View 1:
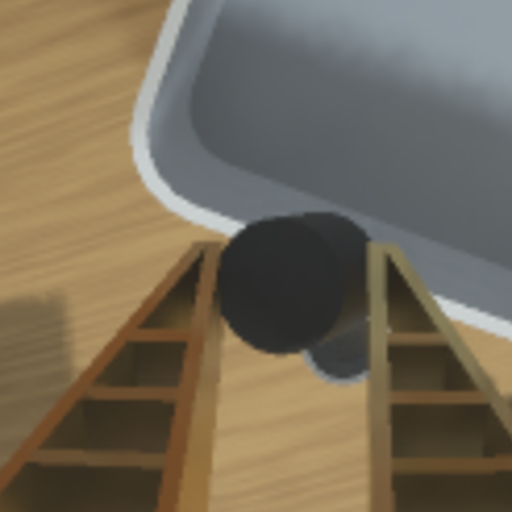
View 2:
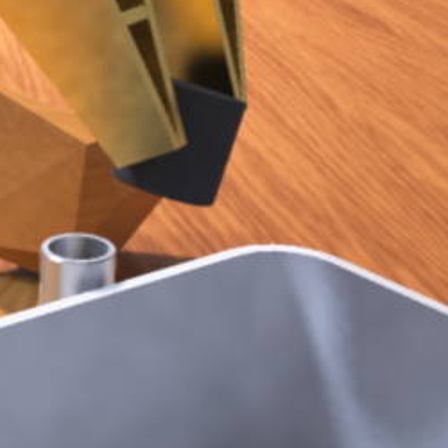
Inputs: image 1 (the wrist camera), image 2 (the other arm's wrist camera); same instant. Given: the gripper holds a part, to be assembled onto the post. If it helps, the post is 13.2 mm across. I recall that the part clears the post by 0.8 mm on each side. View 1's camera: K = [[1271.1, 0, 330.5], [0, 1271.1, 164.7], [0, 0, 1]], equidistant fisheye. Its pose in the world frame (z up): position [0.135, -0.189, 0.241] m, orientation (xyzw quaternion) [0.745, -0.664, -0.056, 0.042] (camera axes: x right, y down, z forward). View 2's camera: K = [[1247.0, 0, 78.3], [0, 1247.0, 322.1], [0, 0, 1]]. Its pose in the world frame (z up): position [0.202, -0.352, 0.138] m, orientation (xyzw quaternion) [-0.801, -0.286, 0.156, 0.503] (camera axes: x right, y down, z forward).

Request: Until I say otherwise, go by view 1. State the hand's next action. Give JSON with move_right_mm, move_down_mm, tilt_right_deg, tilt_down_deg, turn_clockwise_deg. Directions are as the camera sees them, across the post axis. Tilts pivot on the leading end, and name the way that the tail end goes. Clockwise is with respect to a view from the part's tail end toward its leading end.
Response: {"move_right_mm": 2.7, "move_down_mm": 14.1, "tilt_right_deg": 17, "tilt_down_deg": 7, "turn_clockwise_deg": 0}
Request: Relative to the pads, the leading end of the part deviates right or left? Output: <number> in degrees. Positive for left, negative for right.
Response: -18
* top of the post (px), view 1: [343, 345]
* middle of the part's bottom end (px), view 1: [322, 274]
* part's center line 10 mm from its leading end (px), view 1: [298, 281]
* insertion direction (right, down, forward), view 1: [0.03, -0.14, 0.99]
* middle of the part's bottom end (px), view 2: [162, 190]
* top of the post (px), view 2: [78, 247]
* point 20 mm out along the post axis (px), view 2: [83, 137]
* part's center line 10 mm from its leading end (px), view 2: [181, 132]
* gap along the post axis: 0.0131 m
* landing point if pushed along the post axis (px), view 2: [157, 262]
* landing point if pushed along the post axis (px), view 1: [325, 255]
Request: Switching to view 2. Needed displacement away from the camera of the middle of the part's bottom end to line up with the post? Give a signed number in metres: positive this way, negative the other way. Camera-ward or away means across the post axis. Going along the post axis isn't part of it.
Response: +0.0044
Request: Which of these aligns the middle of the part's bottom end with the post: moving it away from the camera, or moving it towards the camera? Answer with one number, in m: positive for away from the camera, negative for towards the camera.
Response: +0.0044
